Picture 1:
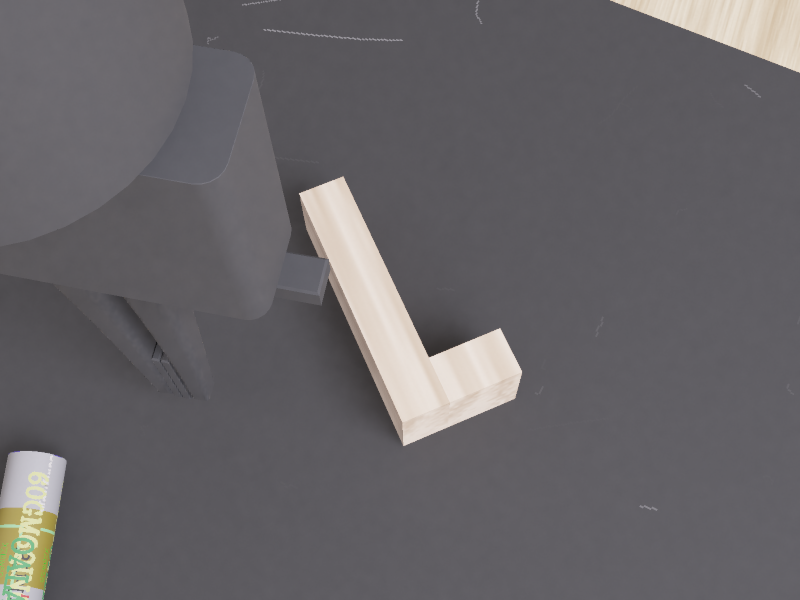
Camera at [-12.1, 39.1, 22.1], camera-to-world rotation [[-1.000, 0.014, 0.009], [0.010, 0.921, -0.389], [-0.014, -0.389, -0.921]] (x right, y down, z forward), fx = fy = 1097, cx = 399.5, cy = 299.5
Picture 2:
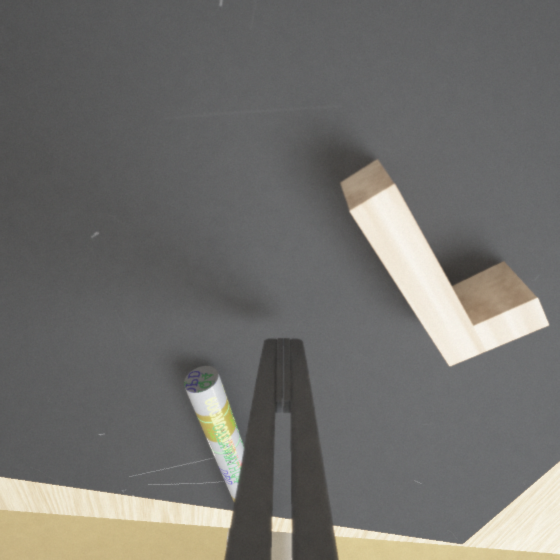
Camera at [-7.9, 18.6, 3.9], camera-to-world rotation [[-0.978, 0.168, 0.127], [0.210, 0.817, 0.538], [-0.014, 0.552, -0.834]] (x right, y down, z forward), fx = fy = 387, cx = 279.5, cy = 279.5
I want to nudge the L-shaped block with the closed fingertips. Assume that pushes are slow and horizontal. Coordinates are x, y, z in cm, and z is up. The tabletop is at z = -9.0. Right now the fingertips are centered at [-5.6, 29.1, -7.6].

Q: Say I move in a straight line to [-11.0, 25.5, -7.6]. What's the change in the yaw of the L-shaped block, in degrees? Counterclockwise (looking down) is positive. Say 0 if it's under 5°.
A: -28

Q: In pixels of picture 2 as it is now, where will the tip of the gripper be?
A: [418, 240]

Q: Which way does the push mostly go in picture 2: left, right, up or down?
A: right

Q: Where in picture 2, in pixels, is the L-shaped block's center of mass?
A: [434, 277]
